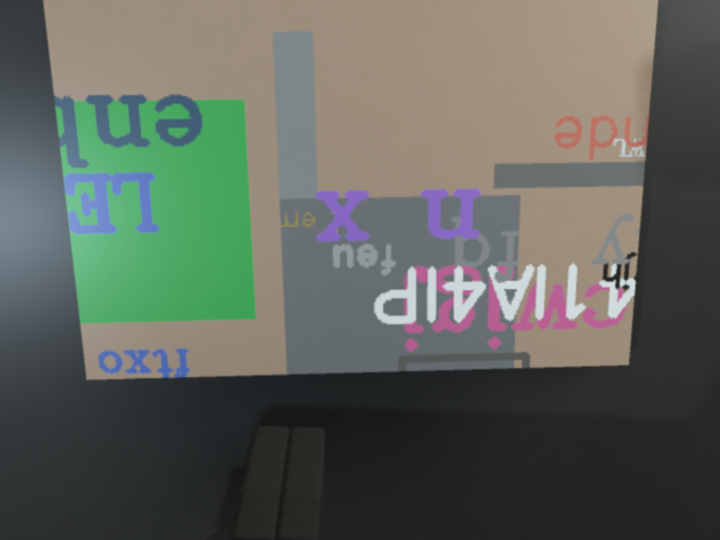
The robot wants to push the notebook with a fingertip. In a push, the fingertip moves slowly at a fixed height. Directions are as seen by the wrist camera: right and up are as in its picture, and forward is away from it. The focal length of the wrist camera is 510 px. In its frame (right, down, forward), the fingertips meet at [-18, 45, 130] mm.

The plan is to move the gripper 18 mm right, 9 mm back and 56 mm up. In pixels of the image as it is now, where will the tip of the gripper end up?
[360, 223]

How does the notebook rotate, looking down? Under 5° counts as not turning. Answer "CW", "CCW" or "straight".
straight
